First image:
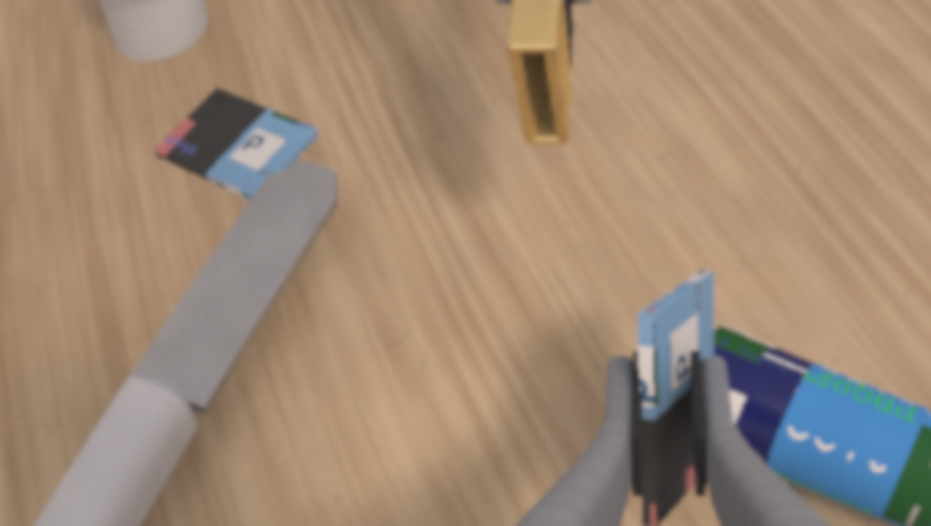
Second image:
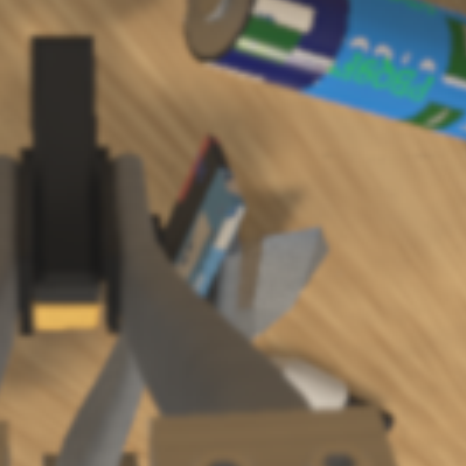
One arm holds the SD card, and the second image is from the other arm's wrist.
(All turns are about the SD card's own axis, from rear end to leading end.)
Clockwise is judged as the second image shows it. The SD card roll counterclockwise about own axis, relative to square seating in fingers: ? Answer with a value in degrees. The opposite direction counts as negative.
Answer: -22
